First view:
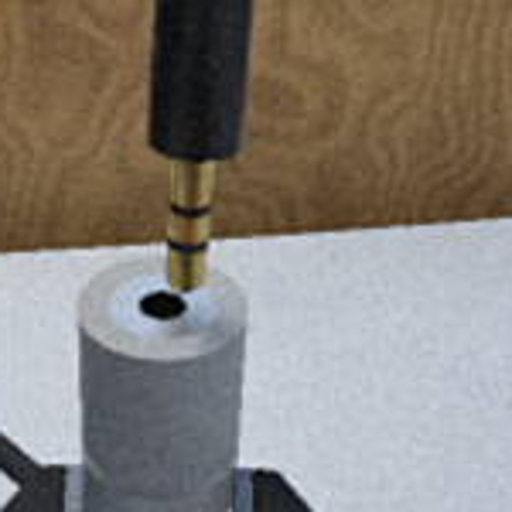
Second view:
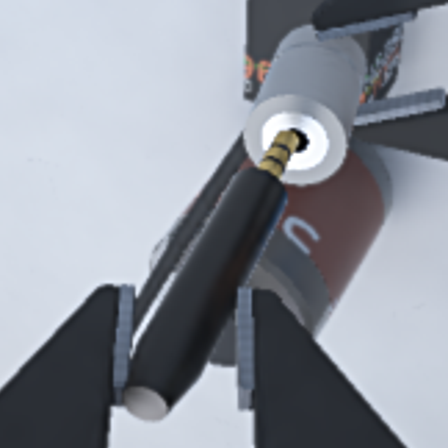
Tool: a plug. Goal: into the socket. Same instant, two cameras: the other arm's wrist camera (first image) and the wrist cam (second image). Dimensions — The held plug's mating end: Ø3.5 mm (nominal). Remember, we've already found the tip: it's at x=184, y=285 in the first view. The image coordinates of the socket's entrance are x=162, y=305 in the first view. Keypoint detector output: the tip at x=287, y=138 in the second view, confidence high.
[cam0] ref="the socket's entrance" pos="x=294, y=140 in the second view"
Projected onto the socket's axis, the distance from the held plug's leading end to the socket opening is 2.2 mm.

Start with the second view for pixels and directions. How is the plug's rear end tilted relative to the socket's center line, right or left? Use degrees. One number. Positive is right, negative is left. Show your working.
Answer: Tip at x=287, y=138
50 mm back along its center line: x=158, y=377
If it were straight, that would be at x=191, y=386
The difference has a component of 34.1 px left
At about 9.53 px/mm, that's 34.1 / 9.53 = 3.6 mm
Its rear end leans asin(3.6 / 50) = 4° that way, so its tip points right
Final answer: -4
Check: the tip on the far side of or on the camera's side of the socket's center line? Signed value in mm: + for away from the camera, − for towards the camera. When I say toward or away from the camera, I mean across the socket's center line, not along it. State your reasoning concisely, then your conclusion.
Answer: The second view: tip at x=287, y=138, socket at x=294, y=140
The first view: tip at x=184, y=285, socket at x=162, y=305
Let g be the gap along the axis, d the offset away from the second view's camera, and s the offset to the right in the second view
s ≈ -1.1 mm
In the second view it looks 0.0 mm out along the axis: 0.56 g + 0.83 d + 0.01 s = 0.0
In the first view it looks 1.8 mm out along the axis: 0.8 g + 0.35 d - 0.49 s = 1.8
Solving: g = 2.2 mm, d = -1.5 mm
Final answer: -1.5
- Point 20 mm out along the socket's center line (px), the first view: x=166, y=104
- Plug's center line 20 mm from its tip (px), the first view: x=199, y=73
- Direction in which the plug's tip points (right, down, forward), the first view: [-0.05, 0.91, 0.42]
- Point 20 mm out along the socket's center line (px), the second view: x=264, y=223
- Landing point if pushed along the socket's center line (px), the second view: x=290, y=129
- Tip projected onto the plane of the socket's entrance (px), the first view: x=184, y=306
